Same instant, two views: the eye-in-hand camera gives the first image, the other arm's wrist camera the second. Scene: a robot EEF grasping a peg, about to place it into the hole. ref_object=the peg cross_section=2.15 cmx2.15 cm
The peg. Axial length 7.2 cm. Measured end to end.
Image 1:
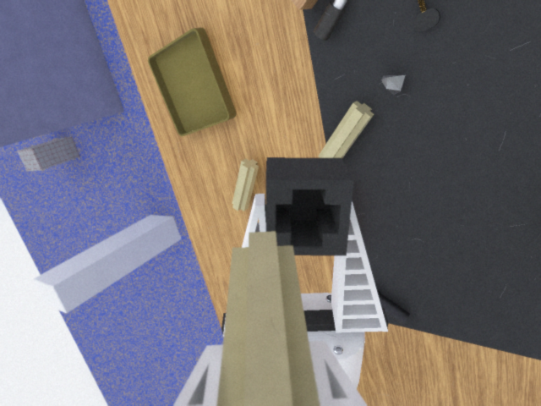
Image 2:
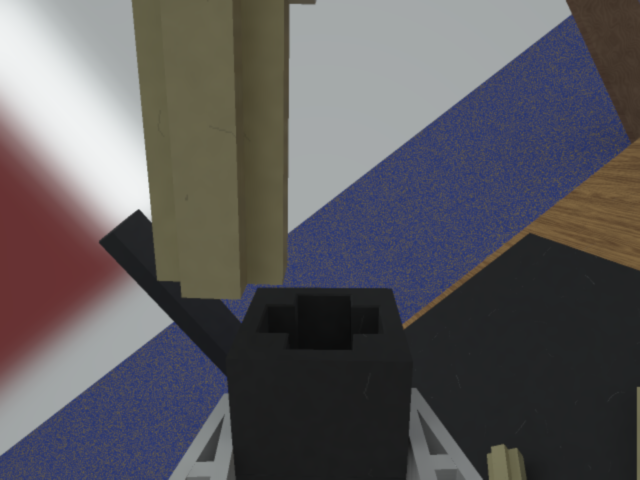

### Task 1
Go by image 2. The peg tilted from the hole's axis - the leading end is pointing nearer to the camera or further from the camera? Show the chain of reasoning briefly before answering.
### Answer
If it were straight, the peg would be seen about 70° from end-on
It's seen about 67° from end-on
Its tail end leans 70 - 67 = 3° nearer to the camera, so its leading end points further from the camera
So: Further
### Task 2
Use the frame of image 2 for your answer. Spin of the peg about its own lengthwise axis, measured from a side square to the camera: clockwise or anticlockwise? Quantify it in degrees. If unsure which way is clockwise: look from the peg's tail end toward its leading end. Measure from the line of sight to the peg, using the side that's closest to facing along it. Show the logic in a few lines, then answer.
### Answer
Across its leading end, its midline runs from [166, 270] to [285, 274]
Square to the camera, that would run from [163, 275] to [284, 269]
So it's rolled about 13° clockwise
So: Clockwise, 13 degrees
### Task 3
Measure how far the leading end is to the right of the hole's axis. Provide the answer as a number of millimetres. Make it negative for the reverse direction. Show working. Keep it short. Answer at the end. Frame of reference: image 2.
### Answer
Leading end at [225, 272], hole at [321, 318]
Gap along the axis ≈ 13.3 mm
Pushed straight in, it lands at [230, 338]
Its miss has a component of 91.9 px to the left
Scale that way ≈ 5.08 px/mm
Offset = 91.9 / 5.08 = 18.1 mm
So: -18.1
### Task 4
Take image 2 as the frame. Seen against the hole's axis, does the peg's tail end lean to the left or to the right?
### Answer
Right
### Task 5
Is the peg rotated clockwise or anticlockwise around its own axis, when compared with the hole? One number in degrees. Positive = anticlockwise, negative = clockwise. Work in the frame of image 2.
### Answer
1
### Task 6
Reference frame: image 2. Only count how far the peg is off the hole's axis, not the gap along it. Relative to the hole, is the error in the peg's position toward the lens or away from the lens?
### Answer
Toward the lens
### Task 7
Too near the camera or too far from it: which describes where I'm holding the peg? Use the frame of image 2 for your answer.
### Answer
Too near the camera.
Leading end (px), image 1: [262, 257]
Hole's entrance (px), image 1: [307, 219]
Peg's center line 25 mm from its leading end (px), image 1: [264, 304]
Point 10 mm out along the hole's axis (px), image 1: [310, 231]
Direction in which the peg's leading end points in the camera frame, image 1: [-0.04, -0.44, 0.90]
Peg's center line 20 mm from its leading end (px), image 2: [221, 161]
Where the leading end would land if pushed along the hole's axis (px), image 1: [263, 239]
